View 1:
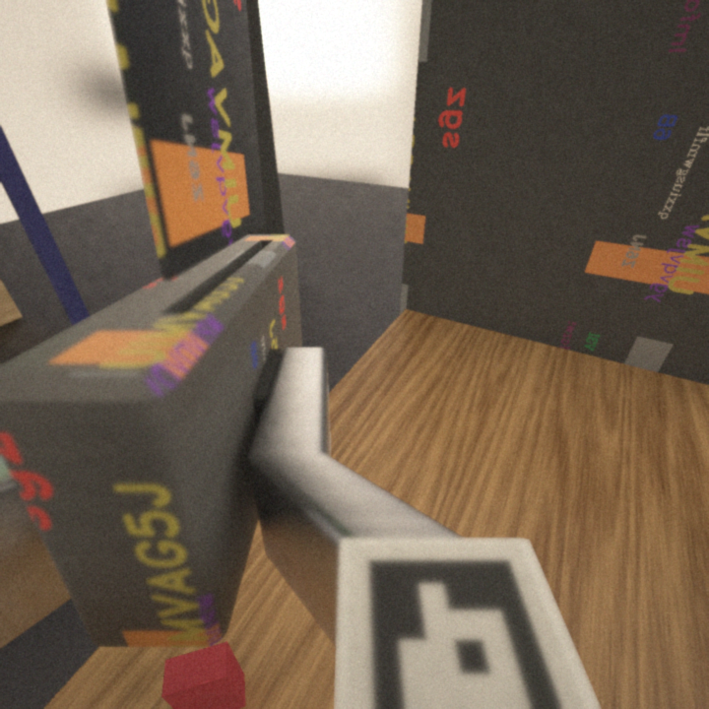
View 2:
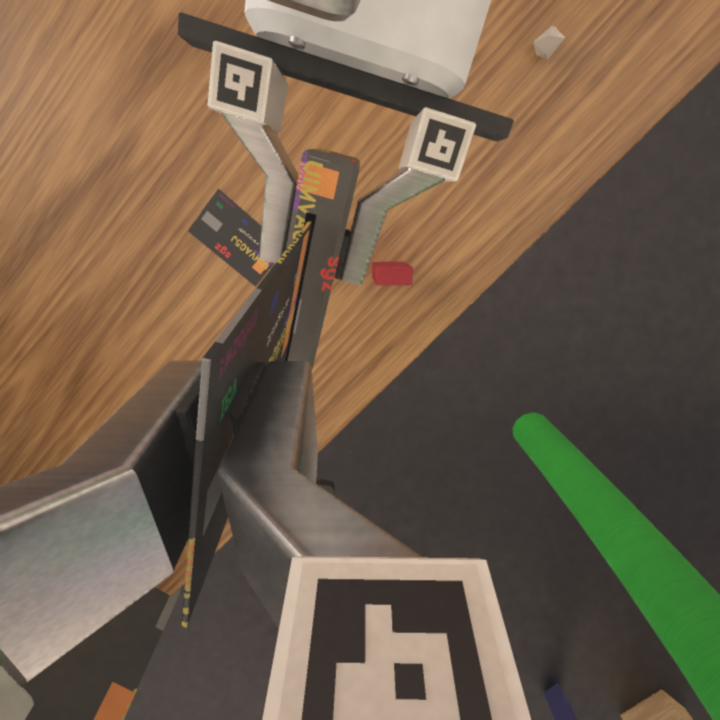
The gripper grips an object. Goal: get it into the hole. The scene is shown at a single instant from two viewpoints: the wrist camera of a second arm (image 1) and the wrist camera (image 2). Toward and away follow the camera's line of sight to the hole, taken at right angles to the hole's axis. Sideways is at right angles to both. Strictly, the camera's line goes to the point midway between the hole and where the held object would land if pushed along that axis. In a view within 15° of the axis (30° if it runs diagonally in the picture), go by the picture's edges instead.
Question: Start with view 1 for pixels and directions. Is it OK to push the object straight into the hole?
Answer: Yes. It's lined up and straight, so push it straight in.

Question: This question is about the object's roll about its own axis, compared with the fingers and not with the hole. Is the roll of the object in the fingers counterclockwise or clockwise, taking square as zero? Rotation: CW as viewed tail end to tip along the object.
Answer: Clockwise
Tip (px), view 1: [231, 243]
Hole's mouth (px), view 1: [236, 263]
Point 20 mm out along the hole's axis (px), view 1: [221, 140]
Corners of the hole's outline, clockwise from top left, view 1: [158, 314], [261, 239], [274, 239], [185, 314]
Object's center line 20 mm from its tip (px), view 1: [216, 115]
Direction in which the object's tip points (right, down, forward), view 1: [-0.01, 0.90, 0.43]
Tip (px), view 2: [294, 303]
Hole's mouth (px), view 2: [295, 298]
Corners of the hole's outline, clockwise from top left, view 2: [306, 211], [316, 214], [285, 369], [277, 367]
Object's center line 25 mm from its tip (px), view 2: [279, 335]
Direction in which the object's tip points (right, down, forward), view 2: [0.02, -0.48, 0.88]
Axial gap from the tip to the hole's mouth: 3.6 mm
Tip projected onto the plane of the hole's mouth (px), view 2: [296, 299]
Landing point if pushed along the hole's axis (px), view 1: [234, 263]

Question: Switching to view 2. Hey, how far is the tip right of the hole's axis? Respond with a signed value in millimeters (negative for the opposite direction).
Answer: 0.5
